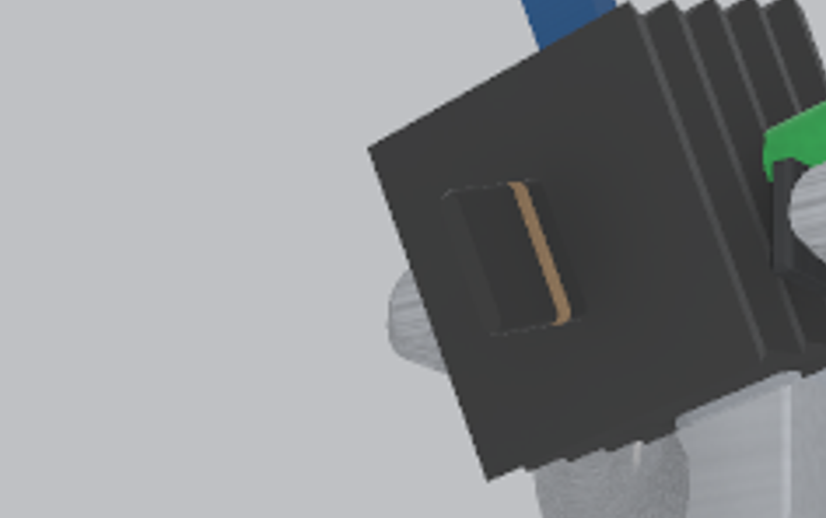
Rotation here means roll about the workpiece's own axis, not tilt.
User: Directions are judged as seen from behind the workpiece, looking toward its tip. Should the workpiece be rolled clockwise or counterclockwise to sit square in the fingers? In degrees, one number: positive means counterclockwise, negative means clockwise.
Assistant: 11
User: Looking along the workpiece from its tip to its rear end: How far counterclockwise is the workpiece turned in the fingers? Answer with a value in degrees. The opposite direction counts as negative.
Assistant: 11
